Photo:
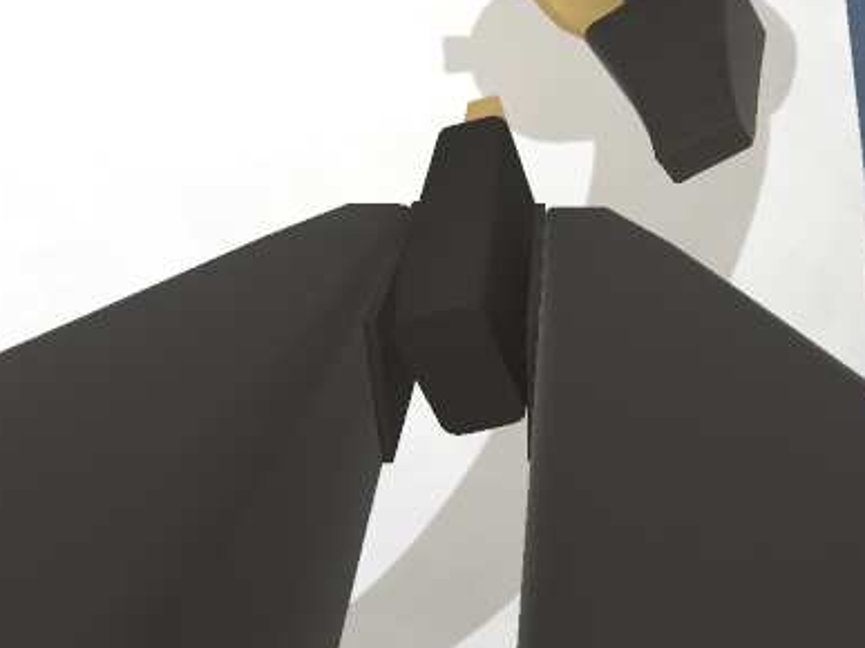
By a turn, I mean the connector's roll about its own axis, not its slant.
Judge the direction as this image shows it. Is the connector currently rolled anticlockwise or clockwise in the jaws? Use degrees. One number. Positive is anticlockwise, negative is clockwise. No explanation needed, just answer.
16
